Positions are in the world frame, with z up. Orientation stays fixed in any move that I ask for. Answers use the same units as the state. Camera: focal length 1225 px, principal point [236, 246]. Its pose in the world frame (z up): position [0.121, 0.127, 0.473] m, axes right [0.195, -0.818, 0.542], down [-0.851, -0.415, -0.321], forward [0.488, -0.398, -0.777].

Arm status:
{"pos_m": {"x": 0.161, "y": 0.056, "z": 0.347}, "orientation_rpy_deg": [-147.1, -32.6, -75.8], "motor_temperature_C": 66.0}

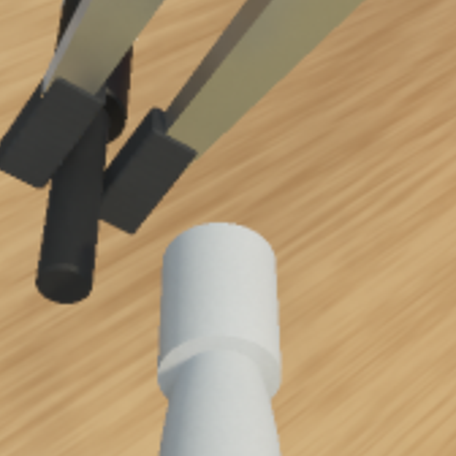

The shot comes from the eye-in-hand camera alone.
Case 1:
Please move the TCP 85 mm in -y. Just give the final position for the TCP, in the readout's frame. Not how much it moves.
{"x": 0.161, "y": -0.029, "z": 0.347}
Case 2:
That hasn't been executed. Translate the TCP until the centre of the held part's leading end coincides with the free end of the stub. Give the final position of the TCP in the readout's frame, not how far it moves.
{"x": 0.160, "y": 0.069, "z": 0.320}
